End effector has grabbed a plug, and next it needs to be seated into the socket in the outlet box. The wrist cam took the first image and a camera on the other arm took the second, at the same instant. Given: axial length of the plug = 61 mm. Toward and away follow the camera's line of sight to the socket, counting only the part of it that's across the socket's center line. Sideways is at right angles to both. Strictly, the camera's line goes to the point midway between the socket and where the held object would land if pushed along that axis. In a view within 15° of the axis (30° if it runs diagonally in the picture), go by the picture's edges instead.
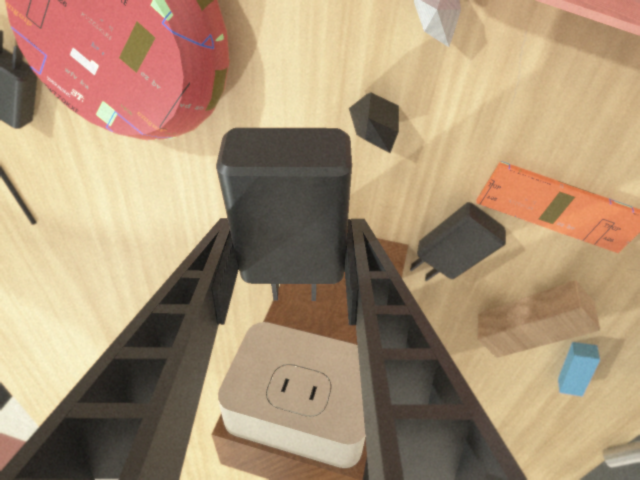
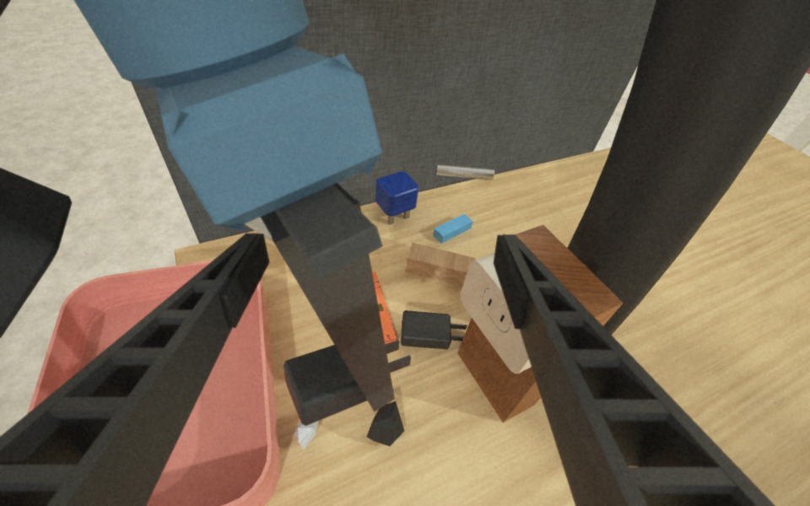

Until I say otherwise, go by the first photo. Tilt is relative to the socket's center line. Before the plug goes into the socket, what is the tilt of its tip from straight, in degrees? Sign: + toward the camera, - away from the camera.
-7°
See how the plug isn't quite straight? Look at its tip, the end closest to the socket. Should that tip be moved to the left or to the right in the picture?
Left
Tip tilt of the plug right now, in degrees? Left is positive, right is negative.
-2°
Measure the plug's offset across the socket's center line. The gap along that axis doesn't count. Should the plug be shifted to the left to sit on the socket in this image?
No
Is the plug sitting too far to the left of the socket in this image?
Yes
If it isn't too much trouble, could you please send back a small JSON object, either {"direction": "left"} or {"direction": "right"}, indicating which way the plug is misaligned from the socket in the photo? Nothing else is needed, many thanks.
{"direction": "left"}
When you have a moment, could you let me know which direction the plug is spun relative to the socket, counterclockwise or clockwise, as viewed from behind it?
Counterclockwise
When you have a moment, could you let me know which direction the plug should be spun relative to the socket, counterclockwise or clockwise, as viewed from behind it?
Clockwise
